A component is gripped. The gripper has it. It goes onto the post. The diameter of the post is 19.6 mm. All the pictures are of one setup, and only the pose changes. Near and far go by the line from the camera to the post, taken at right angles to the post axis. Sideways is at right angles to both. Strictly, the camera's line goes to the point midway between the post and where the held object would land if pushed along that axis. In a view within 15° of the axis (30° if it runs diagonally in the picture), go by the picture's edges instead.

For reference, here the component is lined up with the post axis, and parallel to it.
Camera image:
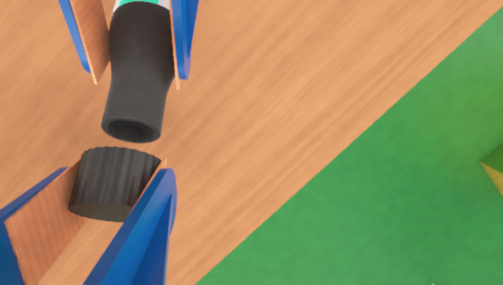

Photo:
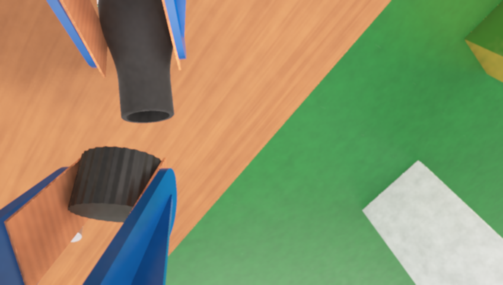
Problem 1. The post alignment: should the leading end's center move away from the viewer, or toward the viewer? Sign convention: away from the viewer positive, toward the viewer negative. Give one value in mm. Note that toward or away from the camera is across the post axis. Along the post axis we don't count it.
13

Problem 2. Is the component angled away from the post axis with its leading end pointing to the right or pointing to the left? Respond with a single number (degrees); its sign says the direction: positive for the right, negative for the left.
13

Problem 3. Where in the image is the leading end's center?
(125, 162)

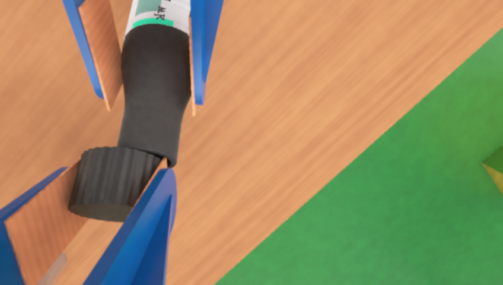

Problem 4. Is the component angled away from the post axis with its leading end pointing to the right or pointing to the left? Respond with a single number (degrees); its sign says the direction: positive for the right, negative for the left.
0

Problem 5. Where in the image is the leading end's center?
(125, 162)

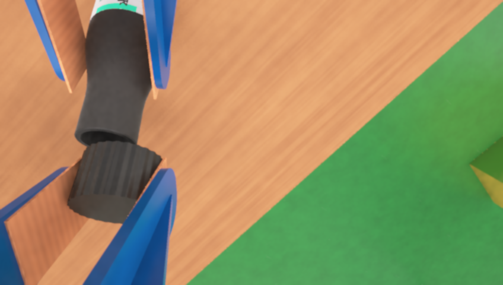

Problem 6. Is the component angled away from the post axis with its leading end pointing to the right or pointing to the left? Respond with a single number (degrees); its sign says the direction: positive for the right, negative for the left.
2

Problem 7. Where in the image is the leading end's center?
(126, 161)

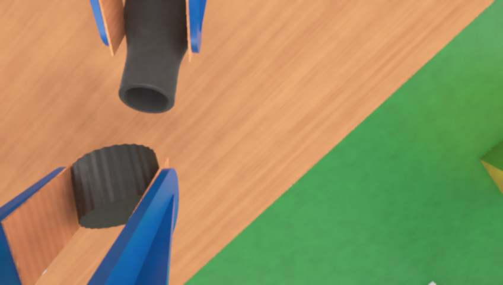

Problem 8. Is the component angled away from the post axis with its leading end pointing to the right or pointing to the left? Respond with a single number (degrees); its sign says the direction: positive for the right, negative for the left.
-20

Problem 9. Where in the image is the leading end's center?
(115, 164)

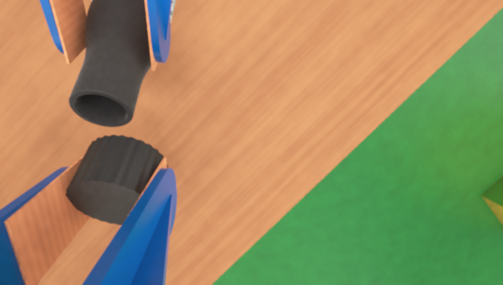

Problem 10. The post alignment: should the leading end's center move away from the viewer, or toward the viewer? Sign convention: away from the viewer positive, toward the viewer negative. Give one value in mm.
-6

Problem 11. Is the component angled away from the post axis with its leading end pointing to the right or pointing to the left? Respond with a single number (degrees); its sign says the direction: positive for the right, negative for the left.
7

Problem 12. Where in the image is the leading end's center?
(129, 161)

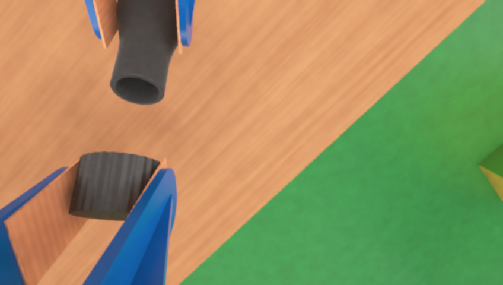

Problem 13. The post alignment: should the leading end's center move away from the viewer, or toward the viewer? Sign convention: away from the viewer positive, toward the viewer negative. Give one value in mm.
3

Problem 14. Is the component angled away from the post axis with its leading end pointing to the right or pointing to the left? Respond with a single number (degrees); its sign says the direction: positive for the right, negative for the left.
-3

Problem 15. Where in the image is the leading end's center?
(124, 163)

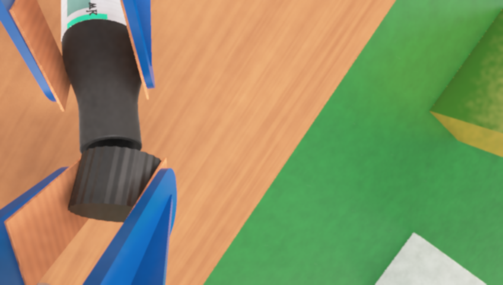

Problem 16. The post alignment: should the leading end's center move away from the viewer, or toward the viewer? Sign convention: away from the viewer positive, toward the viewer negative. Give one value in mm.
4

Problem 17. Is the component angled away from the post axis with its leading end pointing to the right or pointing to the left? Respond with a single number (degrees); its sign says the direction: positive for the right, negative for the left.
14

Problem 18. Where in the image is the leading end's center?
(125, 162)
